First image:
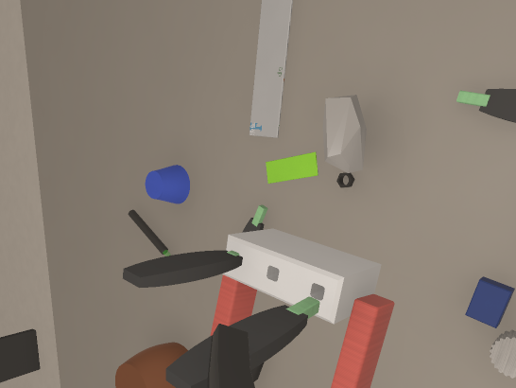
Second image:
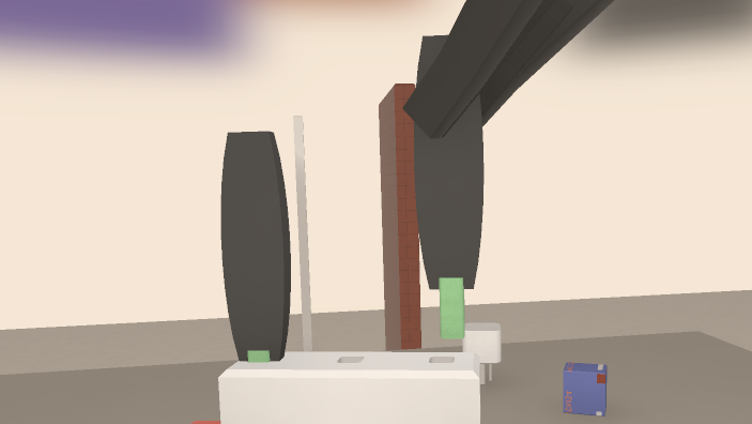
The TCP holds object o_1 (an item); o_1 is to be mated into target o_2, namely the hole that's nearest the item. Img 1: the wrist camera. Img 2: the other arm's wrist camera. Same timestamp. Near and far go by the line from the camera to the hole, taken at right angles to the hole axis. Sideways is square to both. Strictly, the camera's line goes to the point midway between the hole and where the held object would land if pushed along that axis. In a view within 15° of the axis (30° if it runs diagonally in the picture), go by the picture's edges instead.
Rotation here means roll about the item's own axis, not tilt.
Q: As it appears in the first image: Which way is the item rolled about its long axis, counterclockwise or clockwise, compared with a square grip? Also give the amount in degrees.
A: 24 degrees counterclockwise
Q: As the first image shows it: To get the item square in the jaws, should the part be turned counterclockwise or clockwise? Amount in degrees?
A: 24 degrees clockwise
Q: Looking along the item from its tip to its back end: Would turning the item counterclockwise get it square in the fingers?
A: Yes
